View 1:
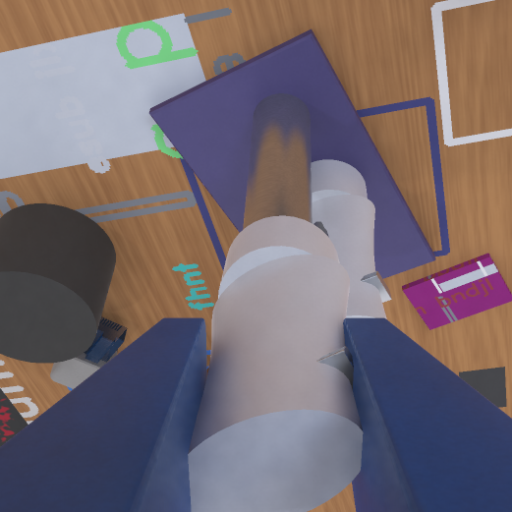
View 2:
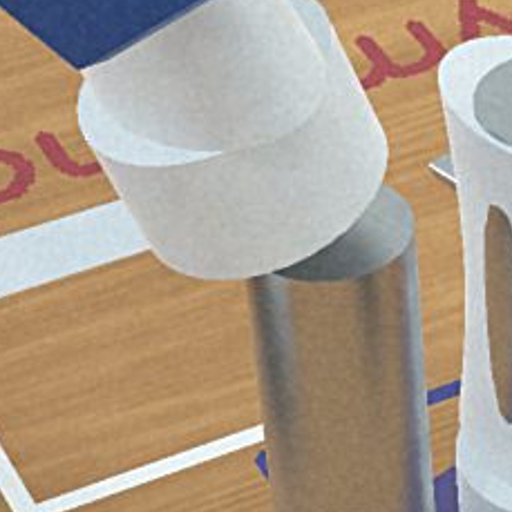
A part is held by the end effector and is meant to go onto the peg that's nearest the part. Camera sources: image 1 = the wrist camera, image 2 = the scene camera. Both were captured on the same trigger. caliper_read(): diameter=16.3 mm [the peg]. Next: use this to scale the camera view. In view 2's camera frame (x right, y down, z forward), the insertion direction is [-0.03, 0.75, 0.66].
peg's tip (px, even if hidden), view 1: (276, 269)
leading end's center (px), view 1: (282, 267)
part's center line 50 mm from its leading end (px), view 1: (271, 418)
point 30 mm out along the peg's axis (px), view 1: (272, 378)
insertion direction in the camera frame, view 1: [0.03, -0.65, 0.76]
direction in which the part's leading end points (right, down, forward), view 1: [0.04, -0.40, 0.91]
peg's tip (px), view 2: (326, 227)
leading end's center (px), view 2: (266, 187)
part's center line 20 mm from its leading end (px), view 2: (181, 28)
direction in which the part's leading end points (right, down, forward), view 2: [0.25, 0.65, 0.72]
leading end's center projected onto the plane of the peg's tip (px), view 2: (270, 227)
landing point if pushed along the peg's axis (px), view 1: (283, 252)
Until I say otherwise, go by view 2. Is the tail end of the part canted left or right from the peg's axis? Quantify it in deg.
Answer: left, 17°
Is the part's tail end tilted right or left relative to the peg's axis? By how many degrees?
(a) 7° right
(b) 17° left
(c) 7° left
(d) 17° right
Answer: b
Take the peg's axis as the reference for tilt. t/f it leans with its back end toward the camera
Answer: true
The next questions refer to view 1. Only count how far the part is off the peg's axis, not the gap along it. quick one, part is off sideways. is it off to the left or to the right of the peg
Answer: to the right
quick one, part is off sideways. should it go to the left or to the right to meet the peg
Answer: to the left
